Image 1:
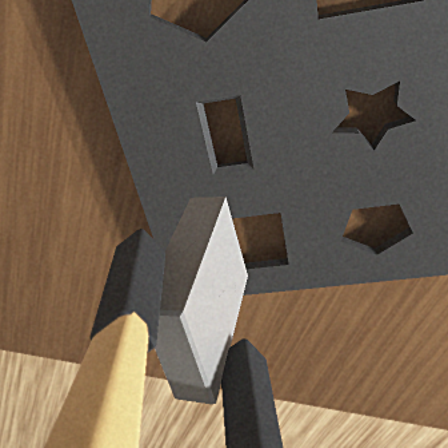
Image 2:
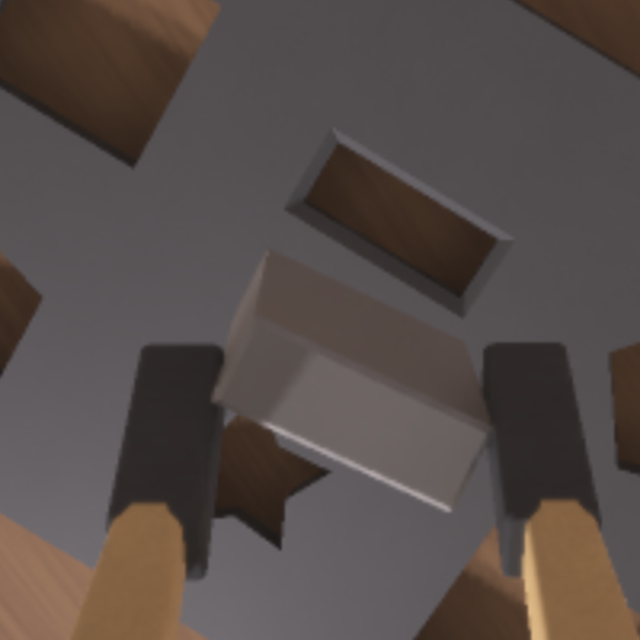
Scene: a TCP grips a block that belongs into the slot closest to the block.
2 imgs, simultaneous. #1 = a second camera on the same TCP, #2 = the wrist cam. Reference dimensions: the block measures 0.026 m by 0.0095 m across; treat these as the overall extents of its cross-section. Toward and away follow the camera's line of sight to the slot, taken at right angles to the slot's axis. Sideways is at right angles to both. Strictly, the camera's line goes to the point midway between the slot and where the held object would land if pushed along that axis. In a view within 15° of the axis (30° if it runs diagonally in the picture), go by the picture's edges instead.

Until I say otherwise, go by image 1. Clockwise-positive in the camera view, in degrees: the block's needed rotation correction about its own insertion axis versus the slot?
4°

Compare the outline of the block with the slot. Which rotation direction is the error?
Counterclockwise

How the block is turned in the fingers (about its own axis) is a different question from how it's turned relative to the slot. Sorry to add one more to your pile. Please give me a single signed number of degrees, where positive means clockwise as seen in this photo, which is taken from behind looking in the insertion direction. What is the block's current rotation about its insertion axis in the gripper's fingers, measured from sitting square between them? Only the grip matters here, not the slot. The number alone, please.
26

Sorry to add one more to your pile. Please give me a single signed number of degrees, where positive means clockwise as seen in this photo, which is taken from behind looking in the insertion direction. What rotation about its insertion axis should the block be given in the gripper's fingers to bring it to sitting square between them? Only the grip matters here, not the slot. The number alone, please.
-26

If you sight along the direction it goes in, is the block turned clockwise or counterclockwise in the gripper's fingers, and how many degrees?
Clockwise, 26 degrees

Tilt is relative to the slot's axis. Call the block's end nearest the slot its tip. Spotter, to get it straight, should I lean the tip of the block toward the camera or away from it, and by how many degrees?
Toward the camera, 4°

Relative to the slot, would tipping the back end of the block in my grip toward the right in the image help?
Yes

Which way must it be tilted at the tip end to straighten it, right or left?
left

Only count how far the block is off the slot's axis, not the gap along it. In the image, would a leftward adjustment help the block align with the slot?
No
